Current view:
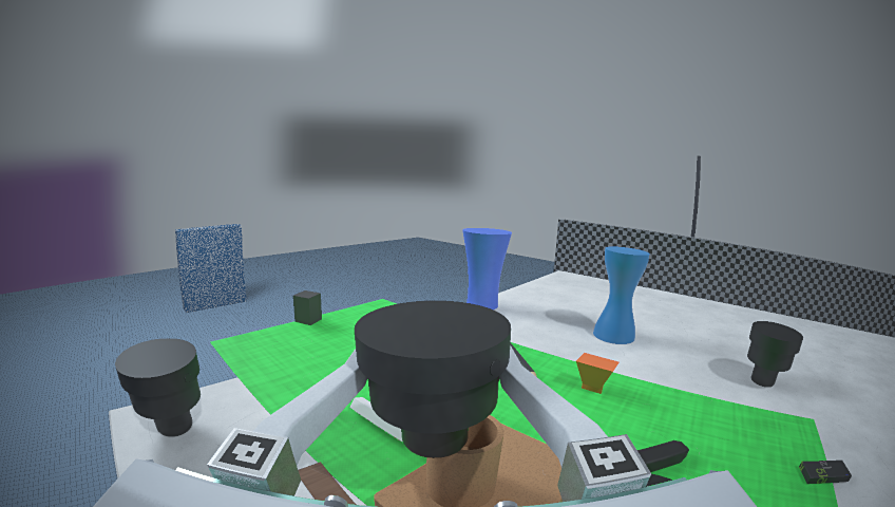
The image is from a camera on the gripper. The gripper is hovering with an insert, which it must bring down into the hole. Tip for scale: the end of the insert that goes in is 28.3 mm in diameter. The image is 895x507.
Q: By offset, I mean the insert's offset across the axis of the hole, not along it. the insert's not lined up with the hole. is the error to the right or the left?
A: to the left
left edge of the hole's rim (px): (433, 427)
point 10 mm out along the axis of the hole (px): (467, 412)
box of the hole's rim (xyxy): [433, 412, 497, 449]
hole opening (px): (465, 429)
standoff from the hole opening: 1.3 mm
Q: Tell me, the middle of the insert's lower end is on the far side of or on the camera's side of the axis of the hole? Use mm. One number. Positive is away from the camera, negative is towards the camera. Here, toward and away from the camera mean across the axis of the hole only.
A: -9.2
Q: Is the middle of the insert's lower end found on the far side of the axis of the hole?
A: no
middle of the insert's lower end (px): (435, 438)
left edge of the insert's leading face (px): (404, 436)
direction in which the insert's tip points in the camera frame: [0.00, 0.98, 0.18]
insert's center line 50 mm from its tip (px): (432, 332)
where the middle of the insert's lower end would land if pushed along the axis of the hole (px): (434, 440)
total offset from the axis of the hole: 16.1 mm
